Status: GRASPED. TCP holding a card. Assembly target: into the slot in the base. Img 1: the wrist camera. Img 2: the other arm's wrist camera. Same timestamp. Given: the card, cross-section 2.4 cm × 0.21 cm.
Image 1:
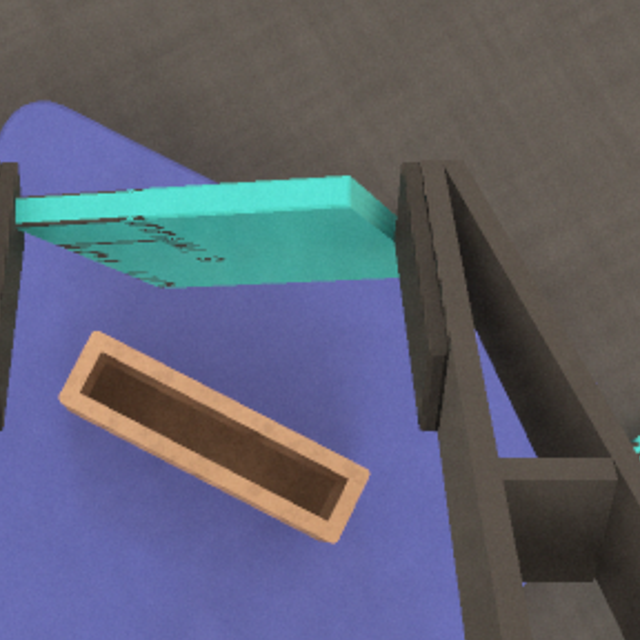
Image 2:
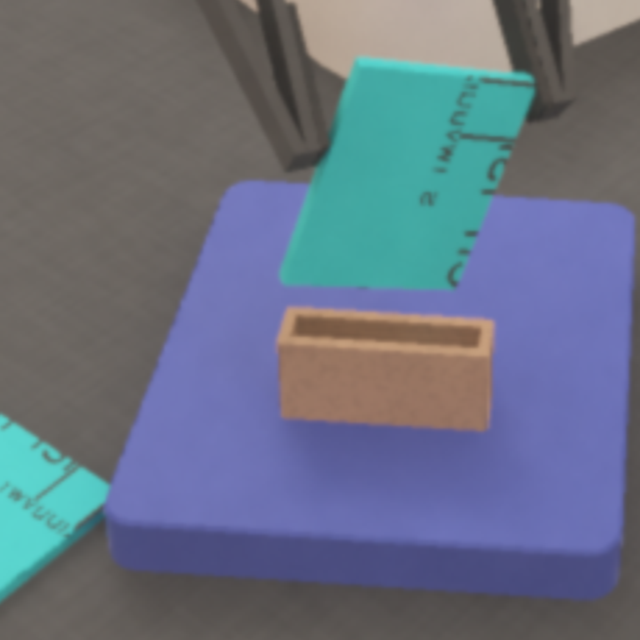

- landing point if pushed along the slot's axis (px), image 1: (280, 300)
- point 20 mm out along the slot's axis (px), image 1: (220, 424)
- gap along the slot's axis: 20.5 mm
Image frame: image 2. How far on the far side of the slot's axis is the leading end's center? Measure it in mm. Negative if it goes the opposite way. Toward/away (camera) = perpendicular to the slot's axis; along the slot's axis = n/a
-14.2
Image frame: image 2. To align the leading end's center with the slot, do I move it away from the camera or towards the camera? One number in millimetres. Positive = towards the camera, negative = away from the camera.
-14.2
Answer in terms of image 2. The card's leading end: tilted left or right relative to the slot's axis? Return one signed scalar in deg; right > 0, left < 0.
-18
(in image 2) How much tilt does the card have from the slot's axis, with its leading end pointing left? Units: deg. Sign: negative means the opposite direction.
18
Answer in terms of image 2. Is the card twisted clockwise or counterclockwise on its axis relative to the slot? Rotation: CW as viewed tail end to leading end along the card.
counterclockwise
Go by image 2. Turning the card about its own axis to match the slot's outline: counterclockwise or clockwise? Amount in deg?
clockwise, 27°
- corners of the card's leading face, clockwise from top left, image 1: (162, 264), (437, 251), (437, 276), (161, 288)
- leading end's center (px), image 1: (296, 270)
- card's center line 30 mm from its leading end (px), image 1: (184, 206)
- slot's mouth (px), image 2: (386, 331)
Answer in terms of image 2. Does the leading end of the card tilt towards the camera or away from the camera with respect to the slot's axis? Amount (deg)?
towards, 5°
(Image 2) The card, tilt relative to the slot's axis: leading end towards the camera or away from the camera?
towards
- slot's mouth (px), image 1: (213, 435)
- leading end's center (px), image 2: (369, 283)
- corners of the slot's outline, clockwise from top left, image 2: (296, 314), (481, 326), (478, 348), (290, 336)
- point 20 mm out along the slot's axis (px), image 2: (385, 216)
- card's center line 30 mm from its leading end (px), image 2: (443, 83)
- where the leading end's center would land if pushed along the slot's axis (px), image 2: (371, 404)
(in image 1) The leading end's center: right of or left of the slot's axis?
right
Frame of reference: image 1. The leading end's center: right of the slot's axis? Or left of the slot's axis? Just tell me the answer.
right
